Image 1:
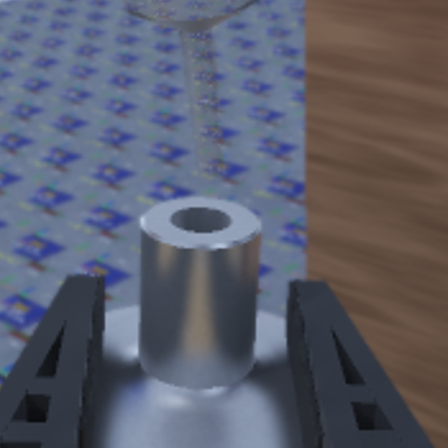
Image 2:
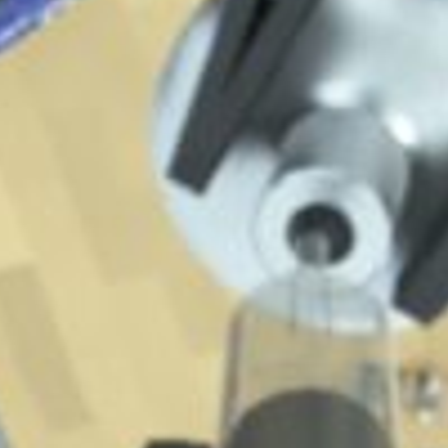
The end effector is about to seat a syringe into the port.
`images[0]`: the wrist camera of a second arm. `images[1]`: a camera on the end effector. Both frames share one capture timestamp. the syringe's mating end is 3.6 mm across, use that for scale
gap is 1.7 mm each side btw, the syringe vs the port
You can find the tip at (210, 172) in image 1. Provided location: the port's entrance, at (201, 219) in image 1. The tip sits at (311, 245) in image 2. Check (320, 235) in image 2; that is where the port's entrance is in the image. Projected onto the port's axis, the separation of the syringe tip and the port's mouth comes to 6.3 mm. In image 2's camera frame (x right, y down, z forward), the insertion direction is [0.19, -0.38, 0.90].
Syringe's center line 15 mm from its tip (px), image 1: (197, 43)
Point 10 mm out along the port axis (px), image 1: (203, 136)
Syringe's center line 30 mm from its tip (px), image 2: (309, 407)
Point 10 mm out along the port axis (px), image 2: (305, 279)
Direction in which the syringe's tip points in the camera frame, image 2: [0.05, -0.40, 0.92]
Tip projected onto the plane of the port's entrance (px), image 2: (320, 218)
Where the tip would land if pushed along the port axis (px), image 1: (208, 225)

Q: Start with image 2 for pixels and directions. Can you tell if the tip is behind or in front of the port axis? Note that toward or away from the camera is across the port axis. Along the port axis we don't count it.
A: In front

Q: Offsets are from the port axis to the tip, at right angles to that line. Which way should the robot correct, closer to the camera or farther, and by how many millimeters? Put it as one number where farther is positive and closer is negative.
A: +1.7 mm

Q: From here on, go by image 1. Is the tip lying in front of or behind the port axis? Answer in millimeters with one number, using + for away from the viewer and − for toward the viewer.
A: -1.5
